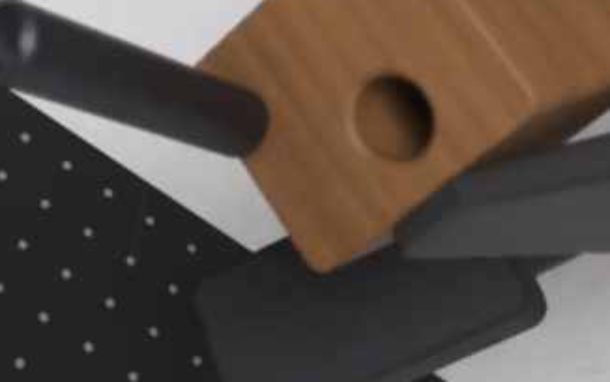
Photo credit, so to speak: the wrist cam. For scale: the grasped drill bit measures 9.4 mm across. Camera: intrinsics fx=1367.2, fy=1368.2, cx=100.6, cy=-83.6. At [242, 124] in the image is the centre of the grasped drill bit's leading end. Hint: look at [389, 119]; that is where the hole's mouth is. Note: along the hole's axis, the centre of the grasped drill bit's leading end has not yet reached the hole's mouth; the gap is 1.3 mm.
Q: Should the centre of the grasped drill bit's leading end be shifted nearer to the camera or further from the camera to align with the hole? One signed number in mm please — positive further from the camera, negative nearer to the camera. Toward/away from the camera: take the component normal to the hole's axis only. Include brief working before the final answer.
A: Leading end at [242, 124], hole at [389, 119]
Gap along the axis ≈ 1.3 mm
Pushed straight in, it lands at [247, 122]
Its miss has a component of 136.7 px further from the camera
Scale that way ≈ 6.67 px/mm
Offset = 136.7 / 6.67 = 20.5 mm
=> -20.5
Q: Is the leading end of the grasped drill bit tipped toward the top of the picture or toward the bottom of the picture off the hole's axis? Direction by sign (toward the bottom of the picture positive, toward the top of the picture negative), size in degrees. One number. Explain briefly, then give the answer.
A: Leading end at [242, 124]
30 mm back along its center line: [106, 76]
If it were straight, that would be at [98, 160]
The difference has a component of 79.0 px toward the top of the picture
At about 8.72 px/mm, that's 79.0 / 8.72 = 9.1 mm
Its rear end leans asin(9.1 / 30) = 18° that way, so its leading end points toward the bottom of the picture
=> +18
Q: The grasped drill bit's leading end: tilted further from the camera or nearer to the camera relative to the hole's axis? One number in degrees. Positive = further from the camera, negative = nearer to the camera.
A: +6
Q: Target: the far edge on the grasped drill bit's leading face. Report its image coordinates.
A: [218, 129]
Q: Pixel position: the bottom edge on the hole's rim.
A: [402, 162]
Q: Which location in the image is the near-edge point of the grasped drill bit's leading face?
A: [266, 118]
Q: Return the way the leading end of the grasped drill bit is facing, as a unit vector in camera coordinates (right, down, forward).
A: [0.60, 0.30, 0.74]
